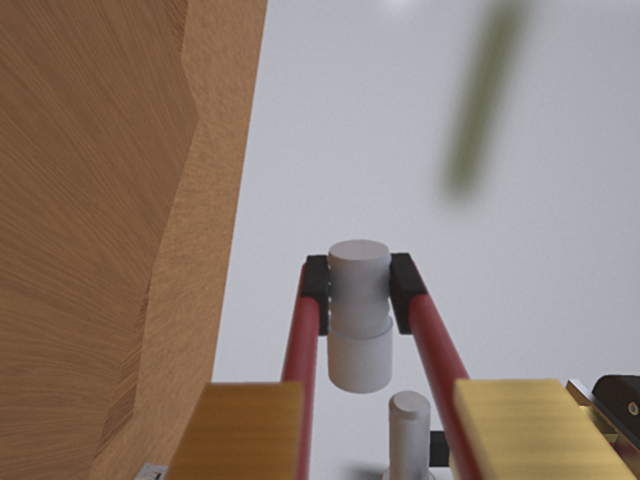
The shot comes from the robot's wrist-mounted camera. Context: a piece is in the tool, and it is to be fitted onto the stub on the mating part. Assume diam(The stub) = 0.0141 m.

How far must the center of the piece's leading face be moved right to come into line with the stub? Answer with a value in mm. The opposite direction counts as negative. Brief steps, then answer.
Leading end at [359, 373], stub at [409, 400]
Gap along the axis ≈ 11.7 mm
Pushed straight on, it lands at [361, 401]
Its miss has a component of 48.4 px left
Scale that way ≈ 2.98 px/mm
Offset = 48.4 / 2.98 = 16.2 mm
So: +16.2
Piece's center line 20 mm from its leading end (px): [359, 320]
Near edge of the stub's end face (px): [410, 411]
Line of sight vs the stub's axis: 50°
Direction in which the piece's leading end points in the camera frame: [0.04, 0.94, 0.33]
